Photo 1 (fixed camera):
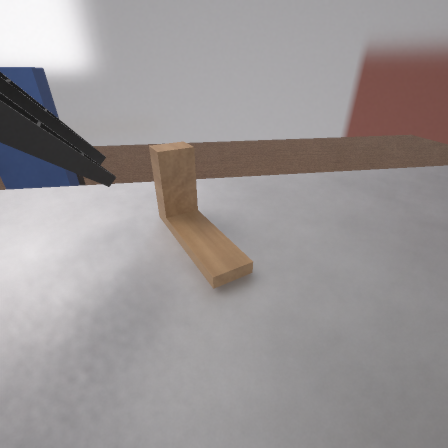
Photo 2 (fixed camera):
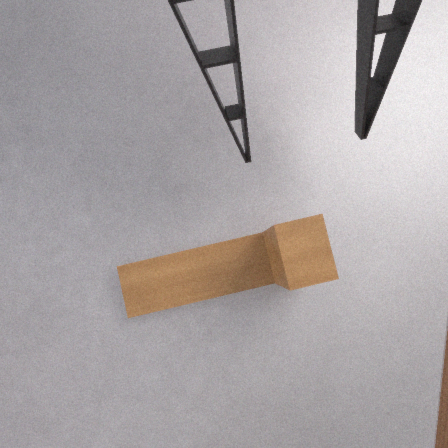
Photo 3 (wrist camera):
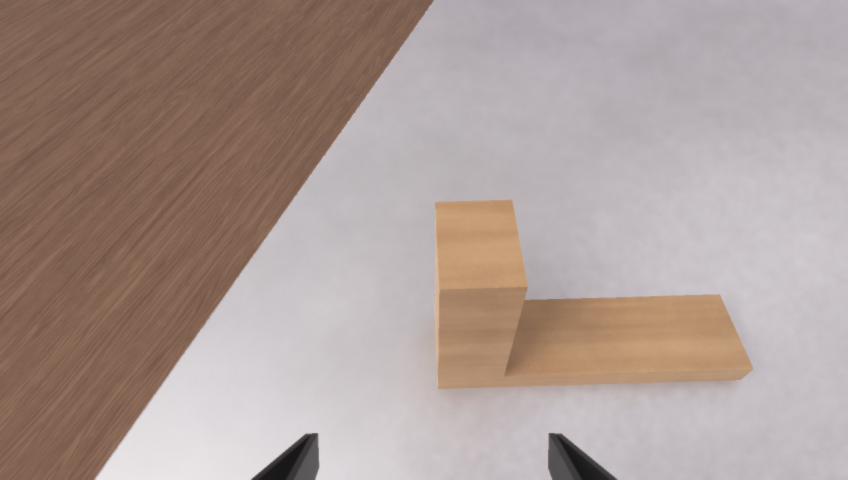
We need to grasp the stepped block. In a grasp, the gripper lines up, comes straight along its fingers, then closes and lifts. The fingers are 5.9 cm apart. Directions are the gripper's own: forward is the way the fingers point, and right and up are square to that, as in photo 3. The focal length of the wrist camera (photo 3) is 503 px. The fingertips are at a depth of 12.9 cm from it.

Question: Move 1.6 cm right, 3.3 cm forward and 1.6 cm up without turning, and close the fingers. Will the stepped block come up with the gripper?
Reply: No
